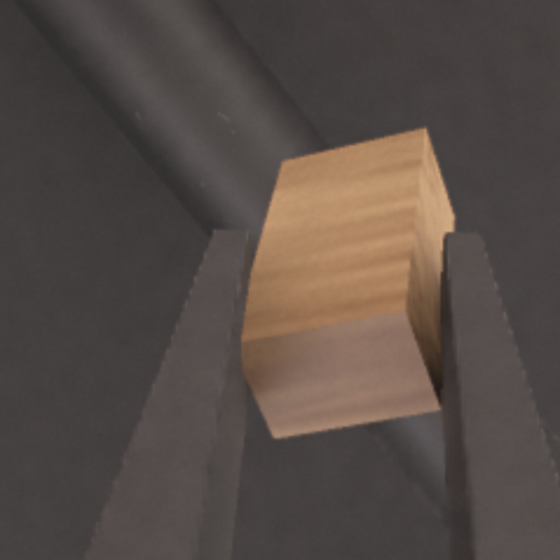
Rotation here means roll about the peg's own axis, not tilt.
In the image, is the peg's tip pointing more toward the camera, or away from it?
away

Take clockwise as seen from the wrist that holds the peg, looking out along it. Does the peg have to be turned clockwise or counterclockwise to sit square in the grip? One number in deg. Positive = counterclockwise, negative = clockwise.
-18.1

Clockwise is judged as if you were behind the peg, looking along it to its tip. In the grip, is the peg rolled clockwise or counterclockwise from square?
counterclockwise

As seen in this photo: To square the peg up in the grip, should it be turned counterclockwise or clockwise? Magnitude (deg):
clockwise, 18.1 degrees
